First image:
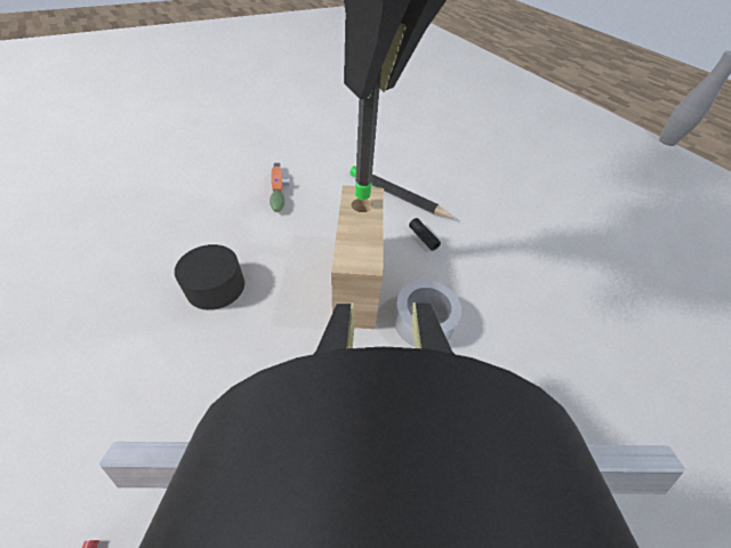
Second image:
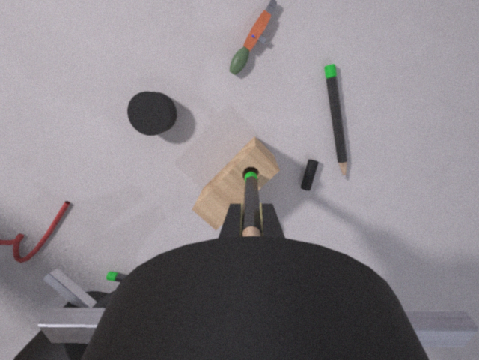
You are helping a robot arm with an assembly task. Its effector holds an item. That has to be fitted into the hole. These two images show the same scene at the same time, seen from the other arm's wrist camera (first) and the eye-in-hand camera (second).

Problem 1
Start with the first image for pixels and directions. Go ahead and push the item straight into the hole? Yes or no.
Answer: Yes. It's lined up and straight, so guide it straight in.
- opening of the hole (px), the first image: [362, 205]
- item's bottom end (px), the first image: [362, 196]
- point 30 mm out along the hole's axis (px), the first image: [365, 158]
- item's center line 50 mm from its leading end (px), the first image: [368, 106]
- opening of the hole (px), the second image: [251, 175]
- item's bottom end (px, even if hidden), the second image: [251, 177]
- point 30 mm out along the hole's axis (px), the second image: [251, 188]
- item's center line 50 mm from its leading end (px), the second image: [251, 205]
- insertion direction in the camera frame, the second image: [0.03, -0.29, 0.96]
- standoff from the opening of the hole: 6.5 mm
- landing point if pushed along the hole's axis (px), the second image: [251, 175]
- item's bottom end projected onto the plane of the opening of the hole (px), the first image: [362, 205]
